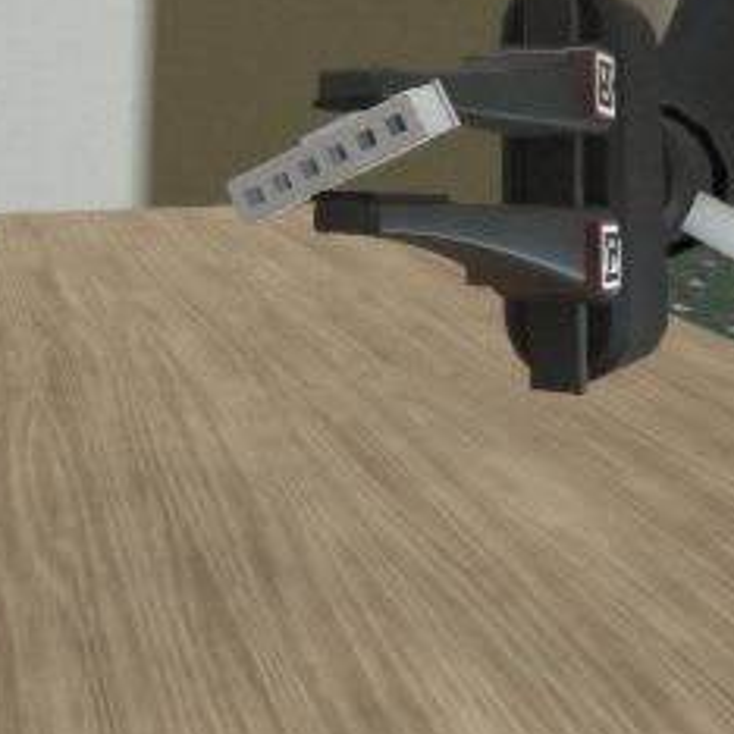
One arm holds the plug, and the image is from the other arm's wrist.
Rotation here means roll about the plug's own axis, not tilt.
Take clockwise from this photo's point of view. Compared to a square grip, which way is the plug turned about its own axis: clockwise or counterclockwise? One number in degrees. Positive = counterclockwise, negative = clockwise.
24
